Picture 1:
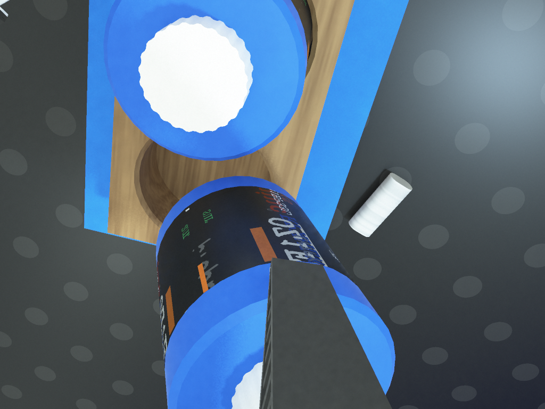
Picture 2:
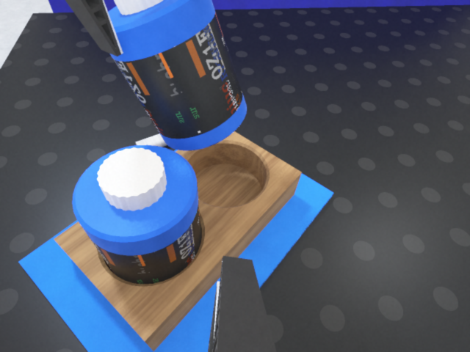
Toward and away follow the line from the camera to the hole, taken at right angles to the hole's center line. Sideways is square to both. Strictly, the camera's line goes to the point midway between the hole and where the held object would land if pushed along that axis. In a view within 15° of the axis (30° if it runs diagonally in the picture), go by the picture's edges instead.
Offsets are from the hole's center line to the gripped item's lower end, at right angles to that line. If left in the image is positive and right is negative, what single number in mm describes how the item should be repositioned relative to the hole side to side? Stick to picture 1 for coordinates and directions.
+21.4 mm
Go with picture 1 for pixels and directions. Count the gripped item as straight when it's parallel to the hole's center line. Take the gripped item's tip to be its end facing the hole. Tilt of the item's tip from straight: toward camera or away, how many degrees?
Away, 12°
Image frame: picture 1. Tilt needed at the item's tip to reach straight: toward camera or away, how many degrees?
Toward, 12°
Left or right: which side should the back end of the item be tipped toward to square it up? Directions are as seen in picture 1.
Left
